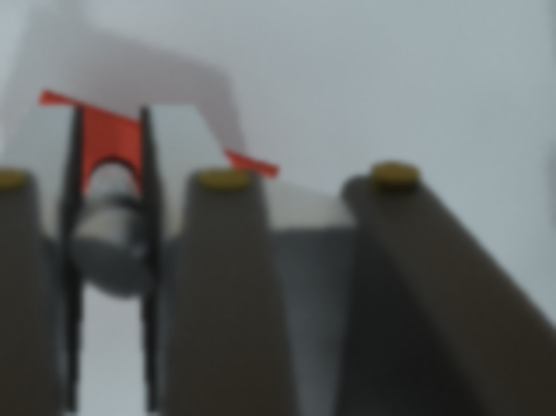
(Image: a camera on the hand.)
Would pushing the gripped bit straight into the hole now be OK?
Yes. It's lined up and straight, so push it straight in.
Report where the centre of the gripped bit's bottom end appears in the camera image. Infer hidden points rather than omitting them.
[111, 185]
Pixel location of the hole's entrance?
[113, 181]
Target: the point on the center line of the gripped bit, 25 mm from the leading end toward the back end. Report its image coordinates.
[111, 198]
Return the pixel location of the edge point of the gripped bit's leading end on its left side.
[94, 185]
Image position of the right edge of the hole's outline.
[140, 181]
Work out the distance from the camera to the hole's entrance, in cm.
16.5 cm
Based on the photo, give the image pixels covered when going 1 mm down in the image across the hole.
5.3
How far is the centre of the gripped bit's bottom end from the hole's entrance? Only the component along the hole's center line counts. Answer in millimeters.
Hard to tell when looking along the axis: roughly 0 to 16 mm. A look from the side would settle it.
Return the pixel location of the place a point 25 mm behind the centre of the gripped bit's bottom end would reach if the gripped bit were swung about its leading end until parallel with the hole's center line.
[111, 198]
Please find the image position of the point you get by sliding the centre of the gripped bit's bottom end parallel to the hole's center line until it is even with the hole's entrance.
[111, 180]
